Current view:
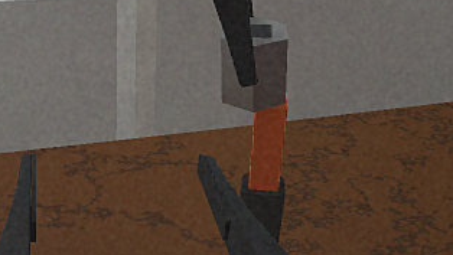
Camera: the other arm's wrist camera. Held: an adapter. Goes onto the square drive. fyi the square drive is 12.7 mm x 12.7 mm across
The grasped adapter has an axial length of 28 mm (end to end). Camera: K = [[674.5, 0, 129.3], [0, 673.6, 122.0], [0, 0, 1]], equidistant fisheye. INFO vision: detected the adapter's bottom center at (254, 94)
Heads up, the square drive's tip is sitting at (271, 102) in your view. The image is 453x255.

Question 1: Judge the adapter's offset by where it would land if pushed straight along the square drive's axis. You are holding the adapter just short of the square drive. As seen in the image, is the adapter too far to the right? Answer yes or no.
No

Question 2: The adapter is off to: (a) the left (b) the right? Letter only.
a
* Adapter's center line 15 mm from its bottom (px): (254, 61)
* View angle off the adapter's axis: 61°
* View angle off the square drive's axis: 70°
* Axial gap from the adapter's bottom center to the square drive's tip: 3 mm
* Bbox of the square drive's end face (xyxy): [255, 96, 287, 109]
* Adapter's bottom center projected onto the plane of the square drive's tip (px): (253, 101)
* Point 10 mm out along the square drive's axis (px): (273, 79)

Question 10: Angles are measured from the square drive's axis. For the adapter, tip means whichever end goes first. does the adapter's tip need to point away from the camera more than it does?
no

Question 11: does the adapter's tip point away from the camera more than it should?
yes
